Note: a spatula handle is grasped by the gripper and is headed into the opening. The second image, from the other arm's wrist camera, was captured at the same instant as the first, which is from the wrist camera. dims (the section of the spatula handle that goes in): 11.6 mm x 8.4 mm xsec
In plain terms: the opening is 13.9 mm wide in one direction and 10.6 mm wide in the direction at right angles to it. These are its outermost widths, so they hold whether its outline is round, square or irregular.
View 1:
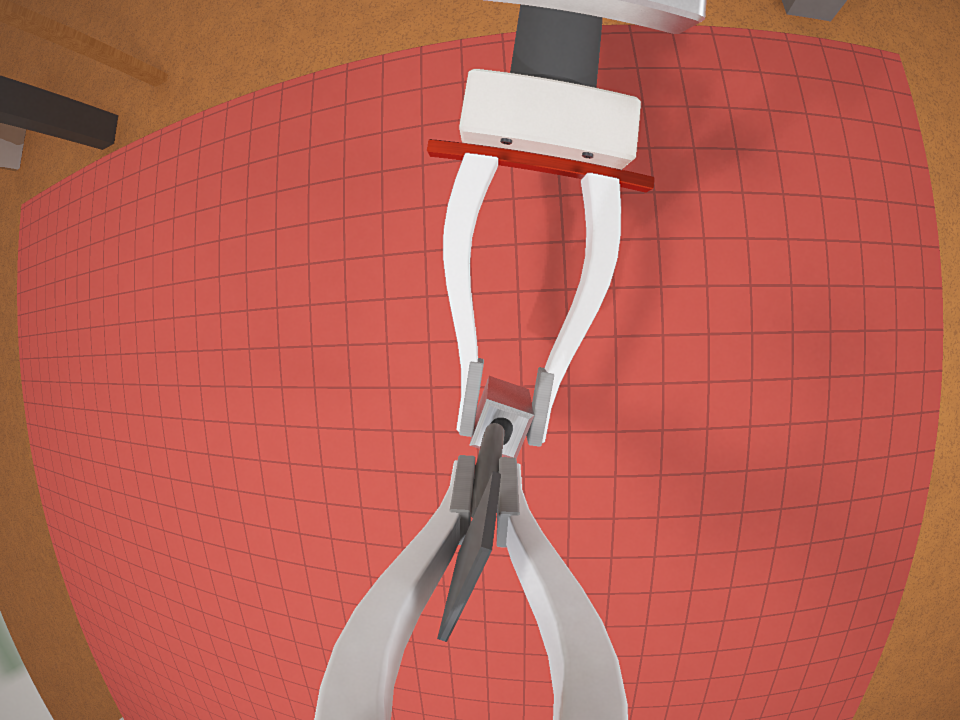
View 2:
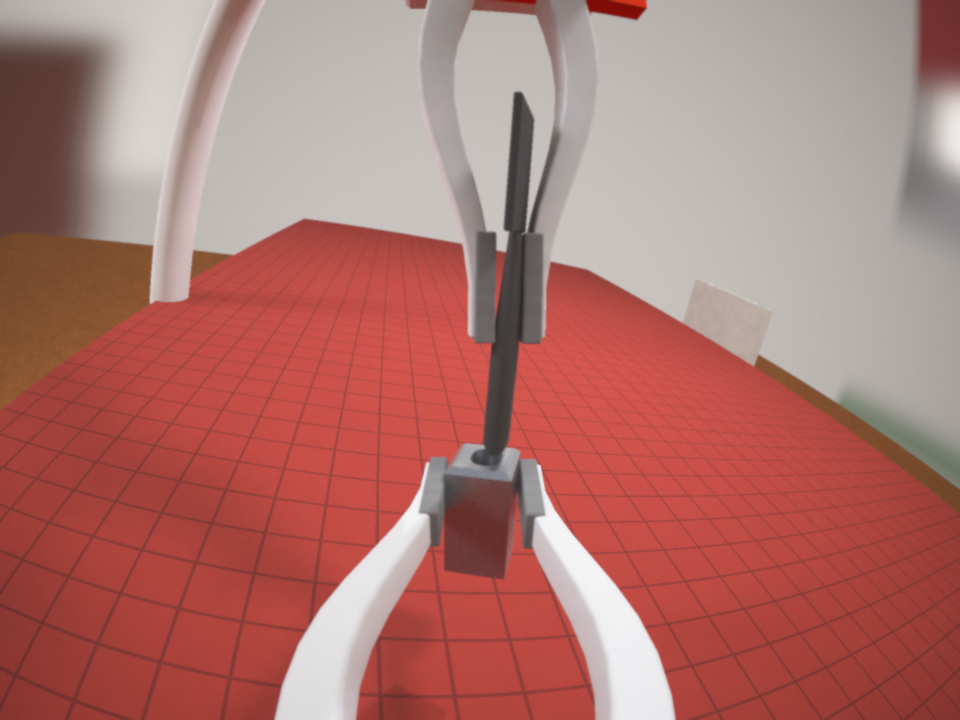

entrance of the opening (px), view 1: (499, 432)
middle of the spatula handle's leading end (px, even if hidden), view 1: (493, 432)
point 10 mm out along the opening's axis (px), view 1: (499, 440)
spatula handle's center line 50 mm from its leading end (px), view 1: (484, 482)
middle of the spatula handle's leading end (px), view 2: (494, 451)
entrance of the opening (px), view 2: (487, 457)
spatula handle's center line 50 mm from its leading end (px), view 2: (509, 304)
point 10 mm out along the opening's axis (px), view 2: (488, 430)
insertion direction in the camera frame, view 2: [-0.03, 0.97, 0.23]
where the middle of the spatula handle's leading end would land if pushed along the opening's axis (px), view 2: (494, 457)
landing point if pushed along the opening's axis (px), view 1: (494, 430)
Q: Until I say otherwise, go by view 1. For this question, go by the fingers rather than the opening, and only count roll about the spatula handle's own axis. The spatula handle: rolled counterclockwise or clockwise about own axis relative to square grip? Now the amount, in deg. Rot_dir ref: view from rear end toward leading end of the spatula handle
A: clockwise, 18 degrees
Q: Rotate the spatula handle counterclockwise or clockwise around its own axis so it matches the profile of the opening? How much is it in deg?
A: counterclockwise, 1 degree
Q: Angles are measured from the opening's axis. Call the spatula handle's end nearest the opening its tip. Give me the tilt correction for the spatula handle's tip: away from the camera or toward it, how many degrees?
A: Toward the camera, 2°
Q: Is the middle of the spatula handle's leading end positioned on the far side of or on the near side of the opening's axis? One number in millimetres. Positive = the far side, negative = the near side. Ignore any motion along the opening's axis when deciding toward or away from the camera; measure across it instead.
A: -1
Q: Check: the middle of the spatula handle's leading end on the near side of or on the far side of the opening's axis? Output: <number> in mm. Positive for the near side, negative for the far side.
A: 1
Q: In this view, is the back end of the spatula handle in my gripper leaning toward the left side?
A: Yes
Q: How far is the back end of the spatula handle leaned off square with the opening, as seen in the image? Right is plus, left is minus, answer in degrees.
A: -3°
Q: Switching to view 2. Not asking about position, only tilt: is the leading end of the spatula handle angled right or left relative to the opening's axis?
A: left
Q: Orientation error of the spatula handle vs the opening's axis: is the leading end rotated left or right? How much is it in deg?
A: left, 3 degrees
